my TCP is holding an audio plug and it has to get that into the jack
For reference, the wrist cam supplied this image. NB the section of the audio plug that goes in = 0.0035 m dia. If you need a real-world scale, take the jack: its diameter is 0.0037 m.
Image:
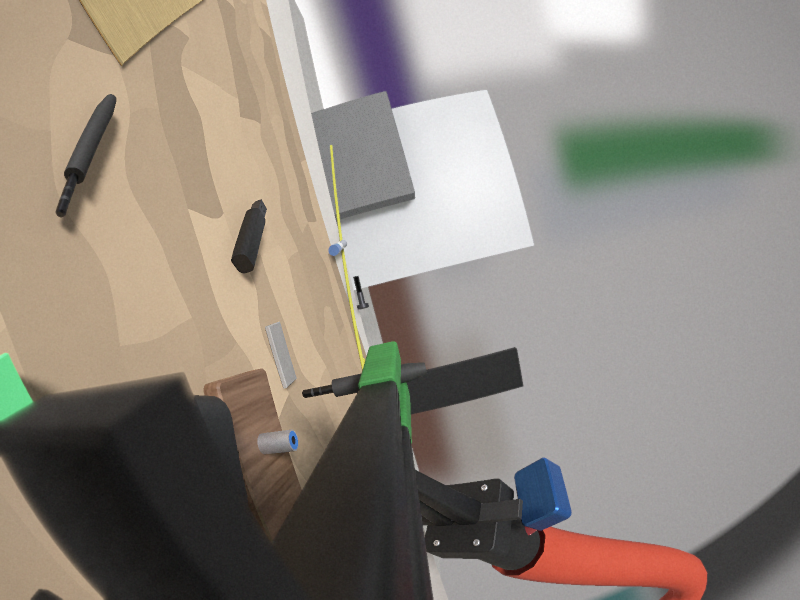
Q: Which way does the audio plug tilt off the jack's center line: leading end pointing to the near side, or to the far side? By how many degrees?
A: Near side, 2°
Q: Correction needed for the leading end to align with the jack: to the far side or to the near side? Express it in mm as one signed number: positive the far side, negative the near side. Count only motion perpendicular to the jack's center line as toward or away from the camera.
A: -0.9
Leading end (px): (303, 394)
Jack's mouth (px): (293, 440)
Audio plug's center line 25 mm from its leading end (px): (360, 382)
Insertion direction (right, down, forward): [-0.97, 0.24, 0.08]
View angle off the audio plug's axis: 69°
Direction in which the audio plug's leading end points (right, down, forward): [-0.97, 0.24, 0.04]
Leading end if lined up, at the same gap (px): (310, 437)
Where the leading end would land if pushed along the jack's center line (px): (286, 397)
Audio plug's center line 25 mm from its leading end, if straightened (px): (360, 383)
